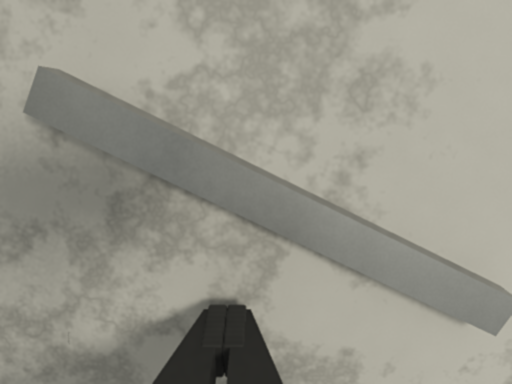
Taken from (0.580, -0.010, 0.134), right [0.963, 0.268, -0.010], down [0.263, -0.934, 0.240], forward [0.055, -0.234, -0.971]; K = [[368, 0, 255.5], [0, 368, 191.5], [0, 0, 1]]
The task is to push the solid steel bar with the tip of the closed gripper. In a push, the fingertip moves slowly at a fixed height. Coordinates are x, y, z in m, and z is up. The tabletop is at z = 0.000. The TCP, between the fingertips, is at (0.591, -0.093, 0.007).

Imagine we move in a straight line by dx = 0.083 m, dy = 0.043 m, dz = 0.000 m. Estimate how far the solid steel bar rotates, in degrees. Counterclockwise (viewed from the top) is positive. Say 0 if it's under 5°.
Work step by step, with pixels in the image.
The push goes from (228, 318) to (472, 275).
In the image, it goes mostly right.
The center of mass is at (285, 207).
The push's line passes below the center of mass.
Pushing right, below the center of mass, turns it counterclockwise.
Answer: 12

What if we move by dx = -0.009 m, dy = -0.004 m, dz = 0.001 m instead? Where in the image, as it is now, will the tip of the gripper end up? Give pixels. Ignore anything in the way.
(201, 324)
